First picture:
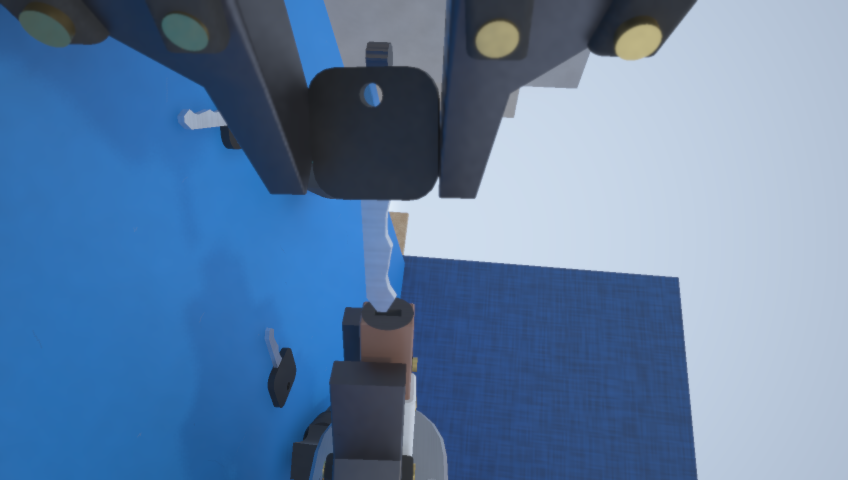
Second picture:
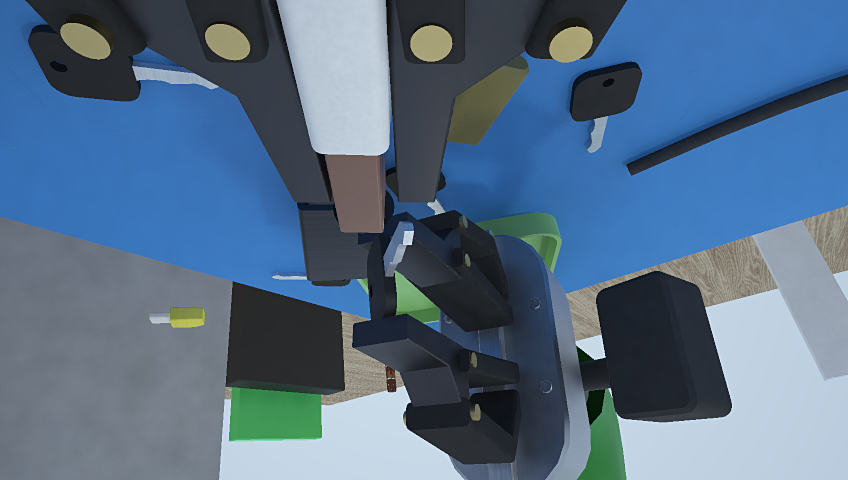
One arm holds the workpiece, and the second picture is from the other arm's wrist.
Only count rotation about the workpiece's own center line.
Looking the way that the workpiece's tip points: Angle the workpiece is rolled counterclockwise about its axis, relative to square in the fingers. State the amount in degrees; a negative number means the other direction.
-7

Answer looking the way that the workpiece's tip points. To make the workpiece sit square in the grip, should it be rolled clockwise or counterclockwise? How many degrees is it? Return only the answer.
7 deg counterclockwise

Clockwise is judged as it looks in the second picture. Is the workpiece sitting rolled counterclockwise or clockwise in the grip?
counterclockwise
